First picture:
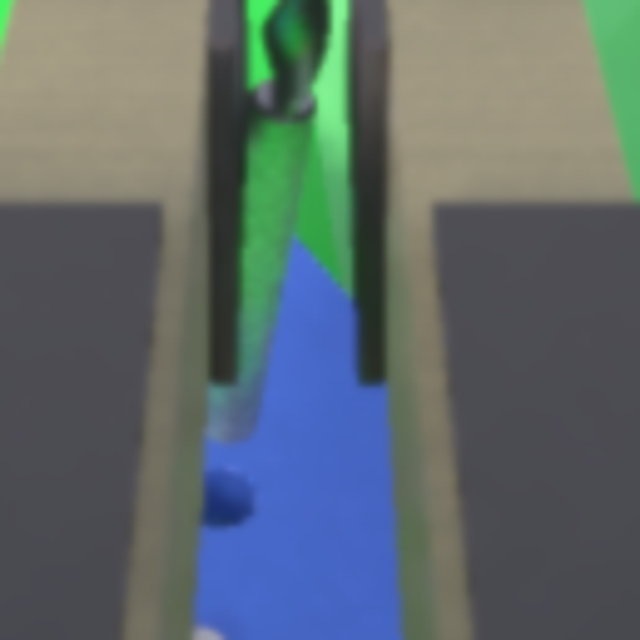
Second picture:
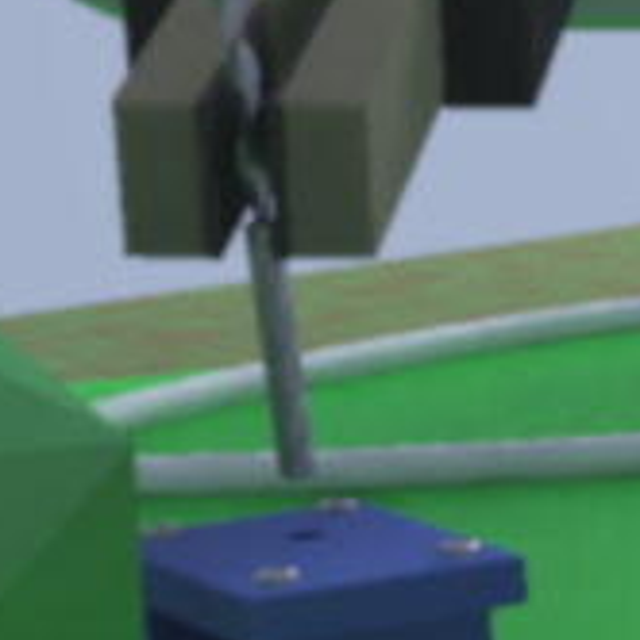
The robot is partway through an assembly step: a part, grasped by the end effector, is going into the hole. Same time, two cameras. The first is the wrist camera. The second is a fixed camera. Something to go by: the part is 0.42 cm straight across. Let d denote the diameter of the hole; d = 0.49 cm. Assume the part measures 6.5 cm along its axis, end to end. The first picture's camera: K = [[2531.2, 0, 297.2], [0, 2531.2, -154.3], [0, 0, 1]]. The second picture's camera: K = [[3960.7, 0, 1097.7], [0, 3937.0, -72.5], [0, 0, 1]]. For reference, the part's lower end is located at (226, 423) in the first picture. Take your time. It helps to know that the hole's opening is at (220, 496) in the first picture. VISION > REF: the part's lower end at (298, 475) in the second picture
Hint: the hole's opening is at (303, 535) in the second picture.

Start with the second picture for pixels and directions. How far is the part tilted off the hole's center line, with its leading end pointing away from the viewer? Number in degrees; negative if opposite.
0

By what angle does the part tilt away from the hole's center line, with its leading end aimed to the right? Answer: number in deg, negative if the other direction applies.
5

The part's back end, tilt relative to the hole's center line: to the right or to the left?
Left

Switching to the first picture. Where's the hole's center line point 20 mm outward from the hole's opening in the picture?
(229, 294)

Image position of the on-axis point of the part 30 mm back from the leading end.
(286, 88)

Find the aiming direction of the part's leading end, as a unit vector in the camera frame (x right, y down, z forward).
[-0.13, 0.80, 0.58]

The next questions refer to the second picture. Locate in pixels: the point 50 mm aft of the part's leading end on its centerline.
(235, 41)

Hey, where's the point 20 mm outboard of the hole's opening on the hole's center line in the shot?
(295, 361)

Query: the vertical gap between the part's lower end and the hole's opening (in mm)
7 mm

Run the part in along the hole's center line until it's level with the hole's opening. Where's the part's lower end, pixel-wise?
(301, 536)

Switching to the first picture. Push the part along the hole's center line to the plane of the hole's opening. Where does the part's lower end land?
(223, 491)

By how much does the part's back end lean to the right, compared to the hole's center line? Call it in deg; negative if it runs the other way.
5

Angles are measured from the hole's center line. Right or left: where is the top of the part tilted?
right

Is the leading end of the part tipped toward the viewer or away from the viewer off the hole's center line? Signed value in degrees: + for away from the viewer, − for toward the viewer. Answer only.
-1
